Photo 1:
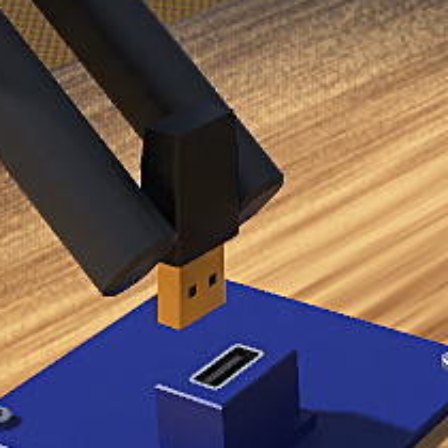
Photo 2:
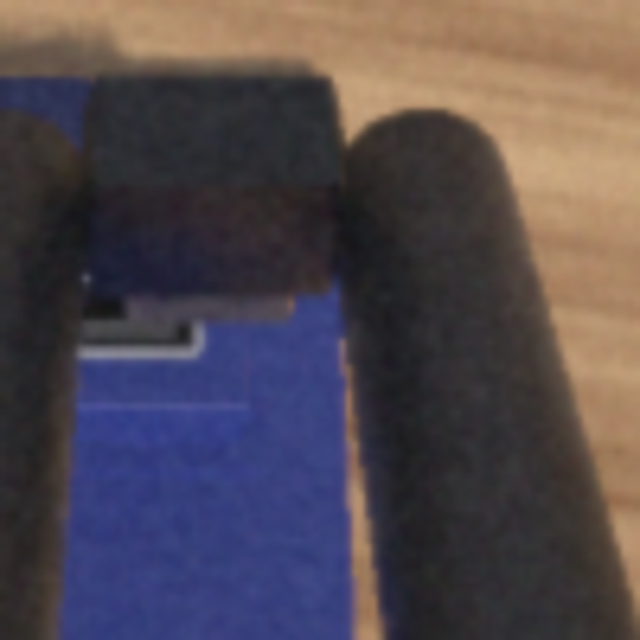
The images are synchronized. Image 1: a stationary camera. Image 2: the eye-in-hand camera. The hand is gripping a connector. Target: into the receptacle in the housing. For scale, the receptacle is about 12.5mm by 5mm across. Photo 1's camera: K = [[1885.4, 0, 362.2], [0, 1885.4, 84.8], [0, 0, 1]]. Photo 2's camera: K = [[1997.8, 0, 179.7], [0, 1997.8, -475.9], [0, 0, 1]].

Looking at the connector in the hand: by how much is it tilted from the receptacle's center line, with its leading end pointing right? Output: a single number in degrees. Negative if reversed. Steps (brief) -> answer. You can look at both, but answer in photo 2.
Leading end at [208, 291]
30 mm back along its center line: [213, 150]
If it were straight, that would be at [245, 161]
The difference has a component of 31.2 px left
At about 16.42 px/mm, that's 31.2 / 16.42 = 1.9 mm
Its top leans asin(1.9 / 30) = 4° that way, so its leading end points right
Answer: 4
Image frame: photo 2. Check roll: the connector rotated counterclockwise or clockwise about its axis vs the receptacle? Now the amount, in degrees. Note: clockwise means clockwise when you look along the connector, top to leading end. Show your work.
Across its leading end, its midline runs from [126, 291] to [290, 291]
Matched to the receptacle, that would run from [126, 291] to [290, 290]
So it's rolled about 0°
Answer: 0°
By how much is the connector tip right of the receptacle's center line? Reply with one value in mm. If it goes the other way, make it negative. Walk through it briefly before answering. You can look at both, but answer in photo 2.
Leading end at [208, 291], receptacle at [114, 314]
Gap along the axis ≈ 12.8 mm
Pushed straight in, it lands at [196, 334]
Its miss has a component of 81.5 px right
Scale that way ≈ 12.77 px/mm
Offset = 81.5 / 12.77 = 6.4 mm
Answer: 6.4
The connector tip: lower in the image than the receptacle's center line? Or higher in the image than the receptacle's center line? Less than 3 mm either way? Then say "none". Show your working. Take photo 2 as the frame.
Leading end at [208, 291], receptacle at [114, 314]
Gap along the axis ≈ 12.8 mm
Pushed straight in, it lands at [196, 334]
Its miss has a component of 18.4 px down in the image
Scale that way ≈ 13.4 px/mm
Offset = 18.4 / 13.4 = 1.4 mm
Answer: none
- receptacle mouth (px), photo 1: [226, 366]
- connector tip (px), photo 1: [191, 313]
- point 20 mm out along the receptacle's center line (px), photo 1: [219, 259]
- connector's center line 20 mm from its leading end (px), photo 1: [190, 200]
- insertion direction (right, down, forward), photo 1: [0.03, 0.92, 0.38]
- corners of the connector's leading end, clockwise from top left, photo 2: [126, 259], [289, 259], [291, 323], [125, 323]
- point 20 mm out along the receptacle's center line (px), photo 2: [125, 242]
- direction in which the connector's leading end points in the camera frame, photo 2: [0.00, 0.59, 0.80]
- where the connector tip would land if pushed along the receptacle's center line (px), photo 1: [196, 381]
